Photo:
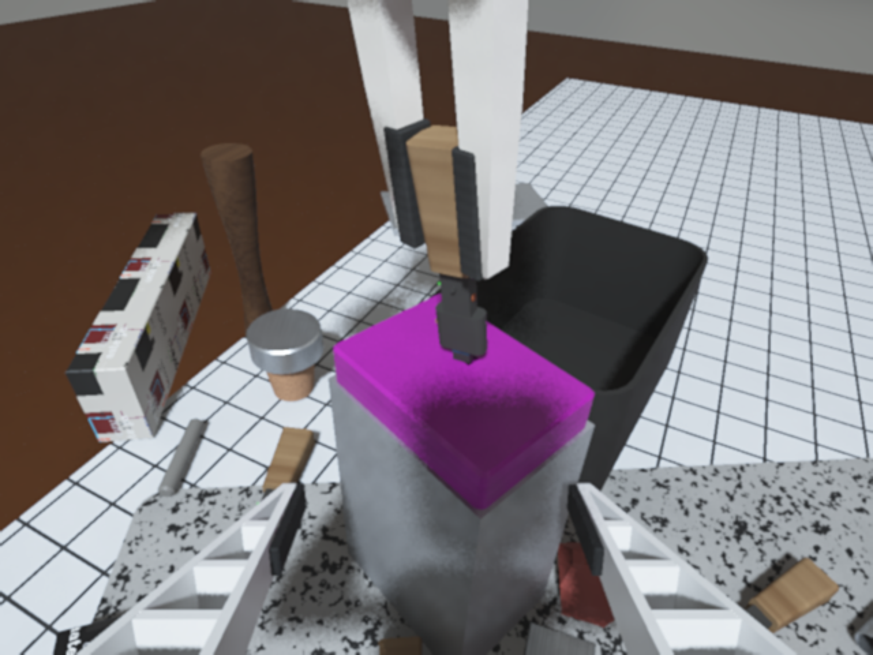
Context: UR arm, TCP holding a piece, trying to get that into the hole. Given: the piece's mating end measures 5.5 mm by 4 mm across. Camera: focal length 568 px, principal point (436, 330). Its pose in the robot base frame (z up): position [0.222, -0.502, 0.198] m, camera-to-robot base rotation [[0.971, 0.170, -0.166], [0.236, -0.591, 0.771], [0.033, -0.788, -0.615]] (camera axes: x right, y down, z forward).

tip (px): (464, 357)
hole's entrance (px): (466, 357)
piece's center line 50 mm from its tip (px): (451, 204)
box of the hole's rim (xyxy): [454, 349, 479, 365]
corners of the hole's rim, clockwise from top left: (454, 355), (465, 349), (479, 359), (468, 365)
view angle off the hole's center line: 50°
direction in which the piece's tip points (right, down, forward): [0.09, 0.78, 0.62]
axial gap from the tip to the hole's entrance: 0.5 mm
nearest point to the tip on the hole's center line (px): (466, 355)
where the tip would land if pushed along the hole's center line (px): (464, 358)

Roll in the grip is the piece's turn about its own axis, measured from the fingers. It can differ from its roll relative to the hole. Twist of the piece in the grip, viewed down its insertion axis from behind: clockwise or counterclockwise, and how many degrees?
Counterclockwise 21°

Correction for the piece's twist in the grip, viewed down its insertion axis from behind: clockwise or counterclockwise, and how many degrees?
Clockwise 21°

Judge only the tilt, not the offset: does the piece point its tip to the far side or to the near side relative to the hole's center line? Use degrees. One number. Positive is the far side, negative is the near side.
1

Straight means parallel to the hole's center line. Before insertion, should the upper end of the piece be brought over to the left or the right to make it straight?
right

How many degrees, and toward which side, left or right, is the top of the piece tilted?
7 degrees, left

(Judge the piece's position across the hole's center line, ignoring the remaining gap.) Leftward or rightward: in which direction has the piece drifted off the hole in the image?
Leftward

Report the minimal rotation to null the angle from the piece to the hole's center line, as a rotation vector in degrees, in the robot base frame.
[-2, 7, 0]

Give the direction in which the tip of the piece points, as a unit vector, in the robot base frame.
[0.12, 0.04, -0.99]

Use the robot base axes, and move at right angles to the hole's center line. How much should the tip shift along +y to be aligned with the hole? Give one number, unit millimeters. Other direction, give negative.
0.9
